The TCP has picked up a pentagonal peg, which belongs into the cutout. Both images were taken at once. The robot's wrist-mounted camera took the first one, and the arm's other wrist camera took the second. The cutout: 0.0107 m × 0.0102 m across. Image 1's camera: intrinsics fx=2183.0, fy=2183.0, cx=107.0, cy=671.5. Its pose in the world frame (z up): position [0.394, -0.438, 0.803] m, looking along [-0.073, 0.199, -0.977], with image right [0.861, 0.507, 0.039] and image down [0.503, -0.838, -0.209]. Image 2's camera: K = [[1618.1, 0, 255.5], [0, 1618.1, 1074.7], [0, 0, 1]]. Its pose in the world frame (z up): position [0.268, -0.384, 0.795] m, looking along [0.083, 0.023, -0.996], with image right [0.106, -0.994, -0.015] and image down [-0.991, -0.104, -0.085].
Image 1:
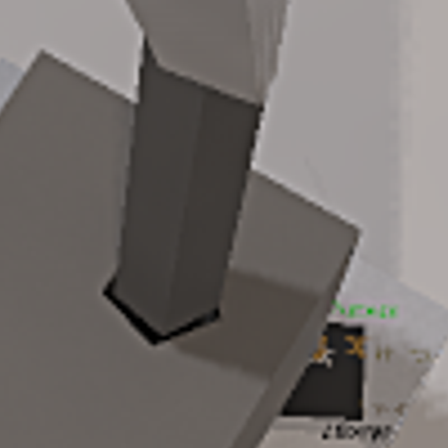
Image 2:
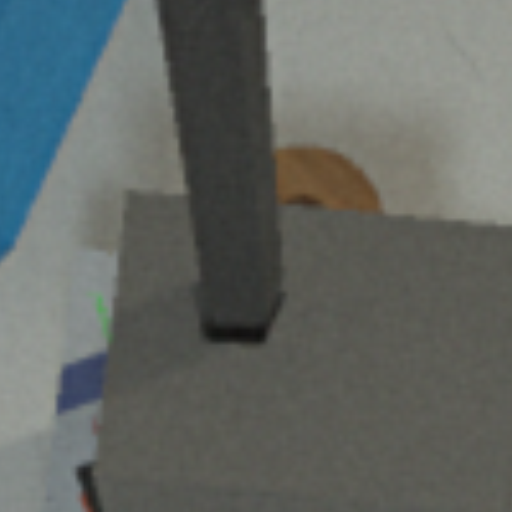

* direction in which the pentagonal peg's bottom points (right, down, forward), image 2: [0.06, 0.07, 1.00]
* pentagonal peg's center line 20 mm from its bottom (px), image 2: [228, 177]
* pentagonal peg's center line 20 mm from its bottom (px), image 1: [186, 176]
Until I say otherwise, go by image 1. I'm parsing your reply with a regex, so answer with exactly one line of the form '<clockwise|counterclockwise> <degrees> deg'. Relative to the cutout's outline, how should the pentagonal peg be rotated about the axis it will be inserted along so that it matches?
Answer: clockwise 6 deg
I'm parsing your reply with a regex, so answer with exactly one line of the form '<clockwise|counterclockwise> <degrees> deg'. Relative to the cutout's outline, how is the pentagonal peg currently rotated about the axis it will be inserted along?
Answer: counterclockwise 6 deg
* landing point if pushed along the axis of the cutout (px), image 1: [166, 294]
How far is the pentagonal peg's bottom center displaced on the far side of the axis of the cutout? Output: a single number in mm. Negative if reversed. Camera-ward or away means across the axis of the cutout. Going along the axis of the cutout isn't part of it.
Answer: -0.6
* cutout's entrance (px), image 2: [237, 304]
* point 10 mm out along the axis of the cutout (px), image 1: [173, 241]
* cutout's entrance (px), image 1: [165, 287]
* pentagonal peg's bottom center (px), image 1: [168, 285]
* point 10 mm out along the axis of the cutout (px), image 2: [235, 251]
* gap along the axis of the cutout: 2.1 mm
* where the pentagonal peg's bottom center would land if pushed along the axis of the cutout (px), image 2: [242, 301]
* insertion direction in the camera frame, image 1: [-0.04, 0.21, 0.98]
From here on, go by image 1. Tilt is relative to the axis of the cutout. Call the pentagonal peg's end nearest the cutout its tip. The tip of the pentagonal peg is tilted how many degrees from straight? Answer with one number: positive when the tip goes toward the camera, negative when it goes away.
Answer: +3°
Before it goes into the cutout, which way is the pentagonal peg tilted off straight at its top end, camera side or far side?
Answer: Far side
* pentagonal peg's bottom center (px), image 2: [242, 290]
